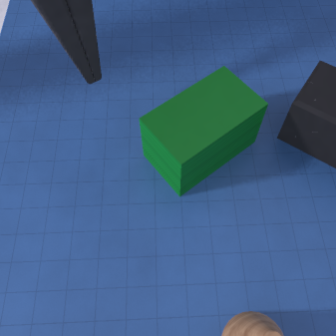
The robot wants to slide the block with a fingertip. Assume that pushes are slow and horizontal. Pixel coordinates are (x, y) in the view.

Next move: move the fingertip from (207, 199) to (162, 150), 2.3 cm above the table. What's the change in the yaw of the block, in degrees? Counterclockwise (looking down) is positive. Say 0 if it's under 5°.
-49
